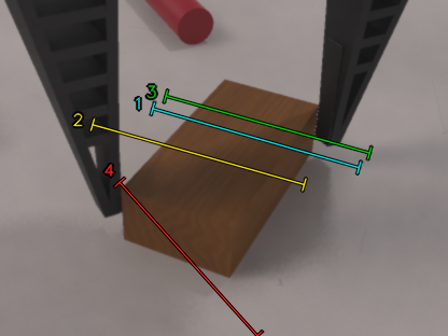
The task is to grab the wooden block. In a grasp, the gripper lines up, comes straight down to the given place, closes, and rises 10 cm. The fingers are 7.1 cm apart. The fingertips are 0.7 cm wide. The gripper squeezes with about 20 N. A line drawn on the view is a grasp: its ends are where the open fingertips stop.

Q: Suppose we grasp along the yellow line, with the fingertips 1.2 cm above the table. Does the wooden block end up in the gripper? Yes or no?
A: Yes
